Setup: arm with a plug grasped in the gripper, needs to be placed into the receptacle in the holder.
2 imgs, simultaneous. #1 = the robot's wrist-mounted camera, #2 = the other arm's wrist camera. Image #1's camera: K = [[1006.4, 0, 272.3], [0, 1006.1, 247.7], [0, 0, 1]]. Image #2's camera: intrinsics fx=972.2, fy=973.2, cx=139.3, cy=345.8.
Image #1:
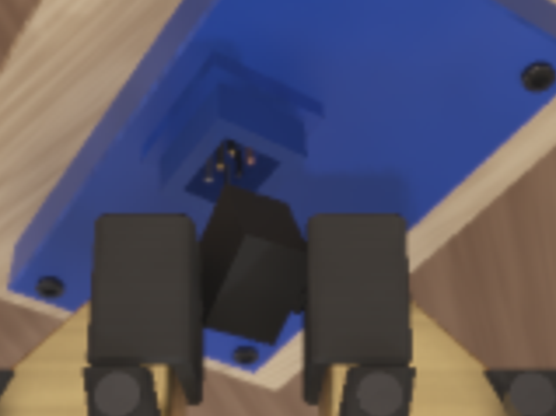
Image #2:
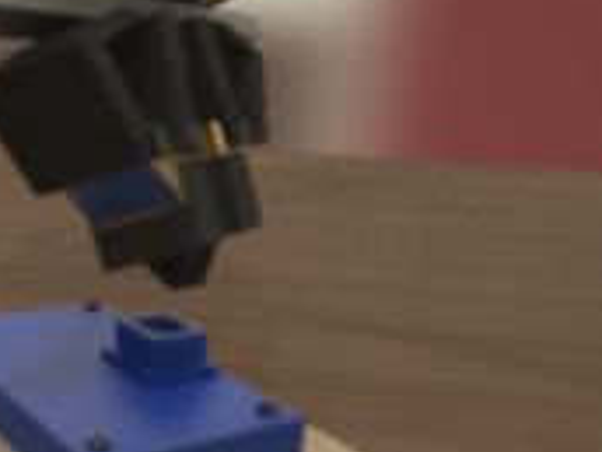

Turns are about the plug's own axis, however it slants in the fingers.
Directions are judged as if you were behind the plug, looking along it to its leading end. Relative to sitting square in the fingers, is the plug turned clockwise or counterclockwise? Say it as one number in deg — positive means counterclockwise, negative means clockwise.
-24
